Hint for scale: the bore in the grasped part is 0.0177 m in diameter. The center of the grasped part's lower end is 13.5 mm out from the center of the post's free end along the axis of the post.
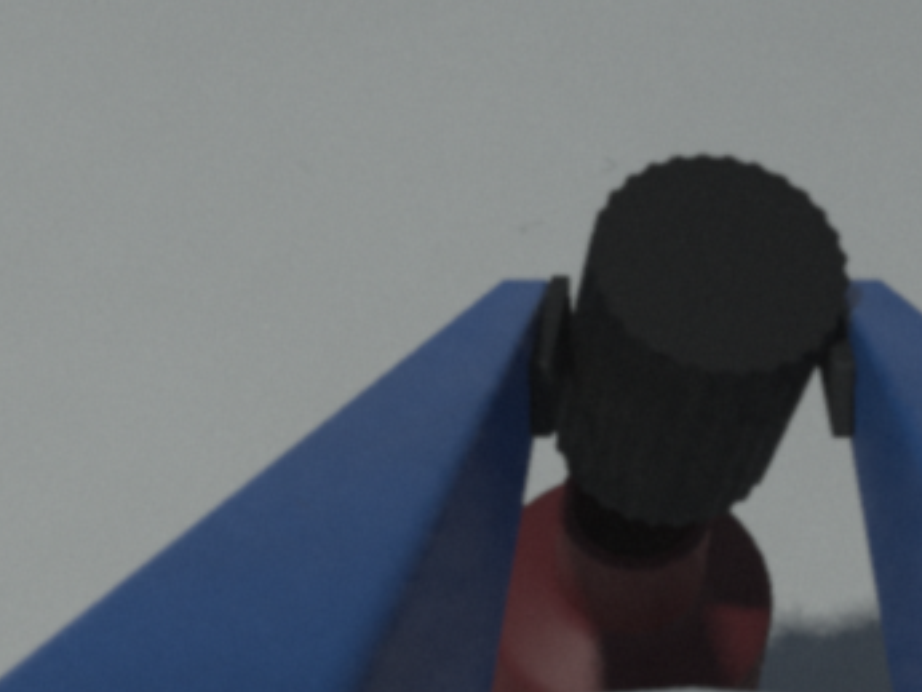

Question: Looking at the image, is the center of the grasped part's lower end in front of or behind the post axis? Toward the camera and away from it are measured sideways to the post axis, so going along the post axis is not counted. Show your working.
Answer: Leading end at (663, 421), post at (635, 503)
Gap along the axis ≈ 13.5 mm
Pushed straight on, it lands at (655, 497)
Its miss has a component of 8.1 px away from the viewer
Scale that way ≈ 7.77 px/mm
Offset = 8.1 / 7.77 = 1.0 mm
Answer: Behind
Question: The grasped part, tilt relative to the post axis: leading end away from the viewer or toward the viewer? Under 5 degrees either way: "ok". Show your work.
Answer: If it were straight, the grasped part would be seen about 37° from end-on
It's seen about 30° from end-on
Its top leans 37 - 30 = 7° toward the viewer, so its leading end points away from the viewer
Answer: Away
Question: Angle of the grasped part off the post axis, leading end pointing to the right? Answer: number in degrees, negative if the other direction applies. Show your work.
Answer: Leading end at (663, 421)
30 mm back along its center line: (721, 259)
If it were straight, that would be at (685, 218)
The difference has a component of 38.7 px to the right
At about 11.25 px/mm, that's 38.7 / 11.25 = 3.4 mm
Its top leans asin(3.4 / 30) = 7° that way, so its leading end points to the left
Answer: -7
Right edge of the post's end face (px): (712, 510)
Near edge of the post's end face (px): (628, 569)
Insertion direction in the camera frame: [-0.08, 0.69, 0.72]
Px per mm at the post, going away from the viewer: 7.8
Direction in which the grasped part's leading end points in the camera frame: [-0.18, 0.57, 0.80]
